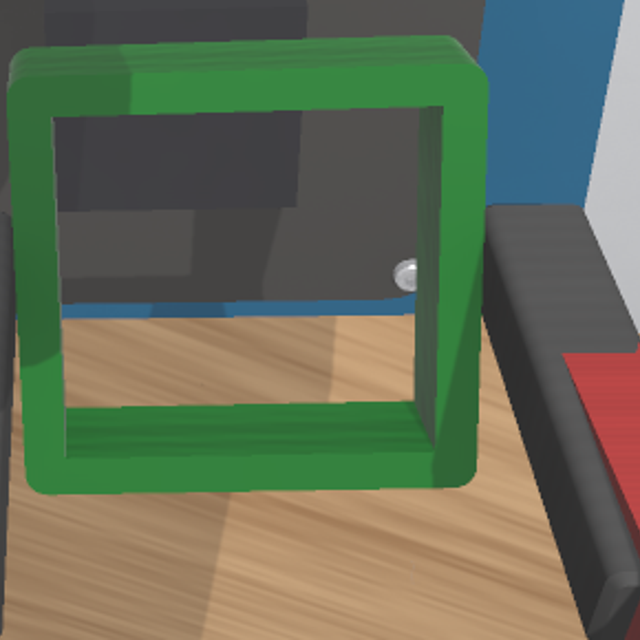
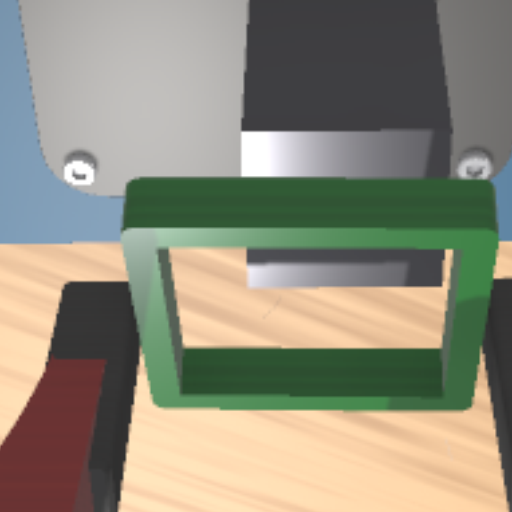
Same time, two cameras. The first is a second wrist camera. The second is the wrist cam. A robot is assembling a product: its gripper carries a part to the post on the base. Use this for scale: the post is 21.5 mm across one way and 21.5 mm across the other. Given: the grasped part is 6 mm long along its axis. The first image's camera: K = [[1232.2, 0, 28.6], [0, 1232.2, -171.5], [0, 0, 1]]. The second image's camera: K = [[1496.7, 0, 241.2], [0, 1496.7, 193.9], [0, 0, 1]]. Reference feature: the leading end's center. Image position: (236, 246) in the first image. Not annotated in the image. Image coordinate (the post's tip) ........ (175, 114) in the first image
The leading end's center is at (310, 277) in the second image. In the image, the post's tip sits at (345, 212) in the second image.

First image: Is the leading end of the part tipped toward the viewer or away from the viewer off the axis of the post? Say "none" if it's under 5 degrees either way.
Away
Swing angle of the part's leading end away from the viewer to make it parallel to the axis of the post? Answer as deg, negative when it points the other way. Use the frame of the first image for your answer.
-15
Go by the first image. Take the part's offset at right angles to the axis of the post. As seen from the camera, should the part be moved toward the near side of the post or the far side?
near
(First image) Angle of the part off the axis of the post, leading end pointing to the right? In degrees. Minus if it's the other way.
-2
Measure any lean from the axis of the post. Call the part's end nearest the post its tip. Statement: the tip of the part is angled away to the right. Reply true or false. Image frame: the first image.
false
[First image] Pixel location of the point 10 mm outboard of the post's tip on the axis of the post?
(184, 197)
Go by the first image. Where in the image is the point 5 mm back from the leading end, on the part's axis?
(246, 282)
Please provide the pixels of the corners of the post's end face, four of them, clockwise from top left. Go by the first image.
(43, 12), (308, 6), (296, 207), (54, 211)
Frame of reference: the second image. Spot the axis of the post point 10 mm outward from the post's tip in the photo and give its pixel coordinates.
(347, 275)
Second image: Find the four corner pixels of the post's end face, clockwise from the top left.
(241, 131), (452, 129), (442, 286), (248, 287)
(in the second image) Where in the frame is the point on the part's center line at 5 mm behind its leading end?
(310, 320)
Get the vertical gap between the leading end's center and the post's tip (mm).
13 mm
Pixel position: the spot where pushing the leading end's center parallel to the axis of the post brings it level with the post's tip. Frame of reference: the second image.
(310, 195)
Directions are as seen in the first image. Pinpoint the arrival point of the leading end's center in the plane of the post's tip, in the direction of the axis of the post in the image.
(218, 134)
